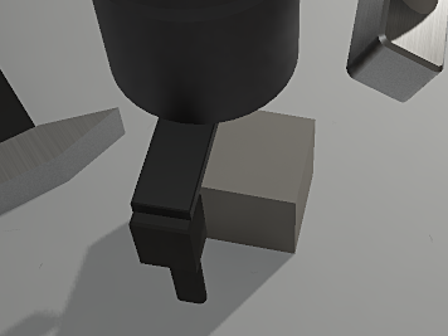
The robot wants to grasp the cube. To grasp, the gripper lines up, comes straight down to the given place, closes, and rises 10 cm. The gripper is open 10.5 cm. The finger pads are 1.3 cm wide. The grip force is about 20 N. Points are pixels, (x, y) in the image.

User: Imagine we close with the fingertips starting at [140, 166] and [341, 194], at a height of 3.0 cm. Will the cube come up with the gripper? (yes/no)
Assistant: yes
